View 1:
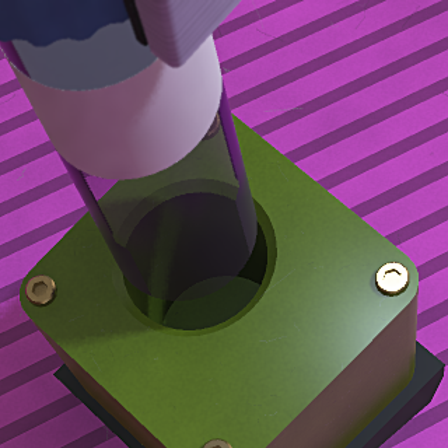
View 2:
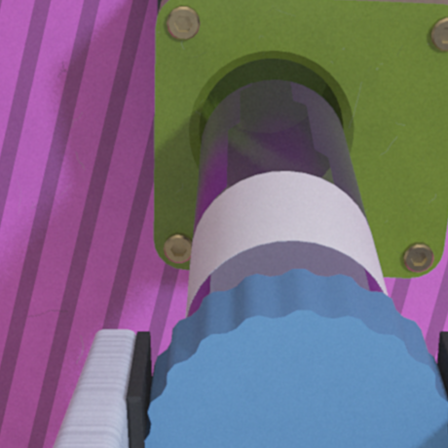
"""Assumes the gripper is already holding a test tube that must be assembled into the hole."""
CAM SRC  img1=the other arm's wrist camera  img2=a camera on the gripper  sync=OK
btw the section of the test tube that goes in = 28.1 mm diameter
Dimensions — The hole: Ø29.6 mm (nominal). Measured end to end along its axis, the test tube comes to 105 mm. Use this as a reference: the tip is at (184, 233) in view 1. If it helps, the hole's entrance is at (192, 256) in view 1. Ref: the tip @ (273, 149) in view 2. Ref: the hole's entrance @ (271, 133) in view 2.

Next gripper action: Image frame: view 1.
It's lined up and straight, so guide it straight in.
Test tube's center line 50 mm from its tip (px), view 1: (133, 101)
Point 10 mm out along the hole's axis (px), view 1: (184, 236)
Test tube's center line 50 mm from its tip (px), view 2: (281, 252)
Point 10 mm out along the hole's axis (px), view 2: (272, 149)
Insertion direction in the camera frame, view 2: [0.00, -0.47, 0.88]
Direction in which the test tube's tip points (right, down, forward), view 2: [0.00, -0.47, 0.88]
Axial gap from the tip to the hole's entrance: 10.9 mm
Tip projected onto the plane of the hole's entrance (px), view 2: (271, 132)
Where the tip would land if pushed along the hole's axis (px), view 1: (193, 256)
